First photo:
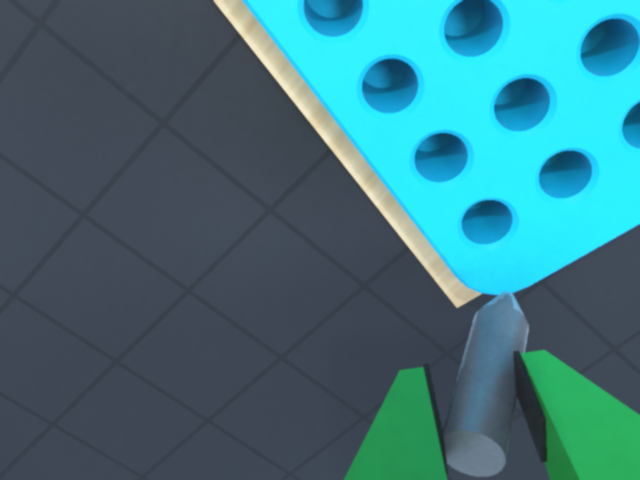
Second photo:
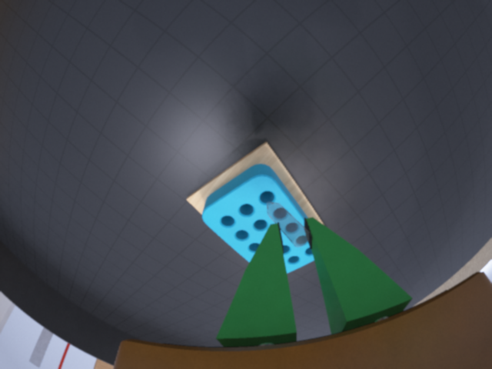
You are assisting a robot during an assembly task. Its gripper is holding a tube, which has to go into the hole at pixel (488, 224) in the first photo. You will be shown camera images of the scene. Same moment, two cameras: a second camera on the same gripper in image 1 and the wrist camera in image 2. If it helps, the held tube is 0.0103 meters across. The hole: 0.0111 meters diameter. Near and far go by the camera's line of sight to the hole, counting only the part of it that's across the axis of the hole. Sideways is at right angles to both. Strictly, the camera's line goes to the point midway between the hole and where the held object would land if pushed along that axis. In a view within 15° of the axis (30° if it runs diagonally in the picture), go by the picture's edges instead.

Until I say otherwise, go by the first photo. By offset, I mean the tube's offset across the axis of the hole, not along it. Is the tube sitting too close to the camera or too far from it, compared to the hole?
Too far

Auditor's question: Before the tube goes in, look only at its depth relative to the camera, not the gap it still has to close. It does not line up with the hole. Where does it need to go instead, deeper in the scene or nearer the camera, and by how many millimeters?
Nearer the camera, 7 mm

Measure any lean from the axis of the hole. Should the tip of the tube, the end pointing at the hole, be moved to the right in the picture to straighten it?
No

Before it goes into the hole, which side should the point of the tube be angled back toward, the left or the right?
It should be angled back toward the left.

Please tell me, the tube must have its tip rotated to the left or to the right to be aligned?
To the left.
